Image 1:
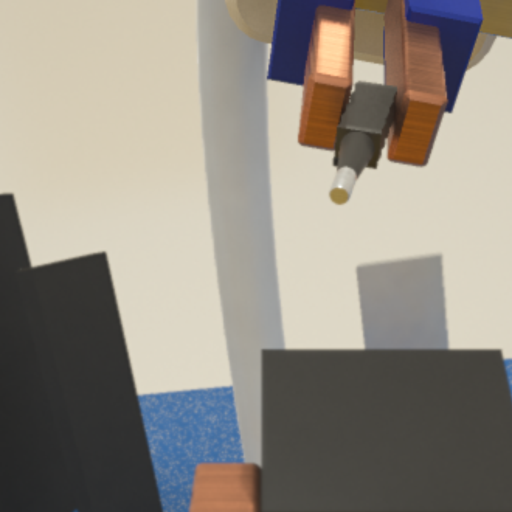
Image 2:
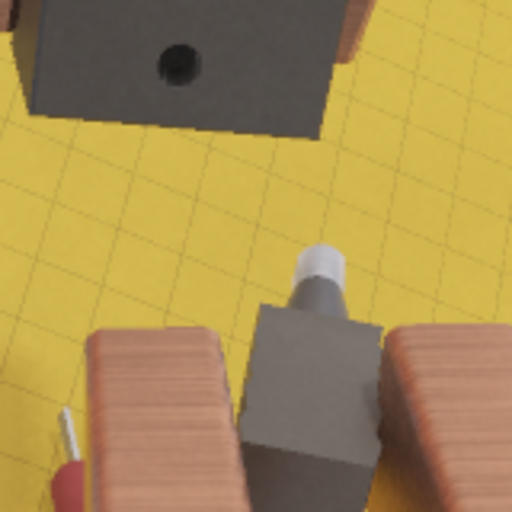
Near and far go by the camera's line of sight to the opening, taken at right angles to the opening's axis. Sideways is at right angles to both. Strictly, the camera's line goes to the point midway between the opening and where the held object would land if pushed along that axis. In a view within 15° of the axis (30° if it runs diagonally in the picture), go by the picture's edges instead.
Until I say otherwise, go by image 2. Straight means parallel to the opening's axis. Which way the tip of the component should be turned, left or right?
It should be turned to the left.
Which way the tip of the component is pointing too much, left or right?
It points too much to the right.
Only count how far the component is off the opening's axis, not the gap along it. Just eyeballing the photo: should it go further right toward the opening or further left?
It should go further left.
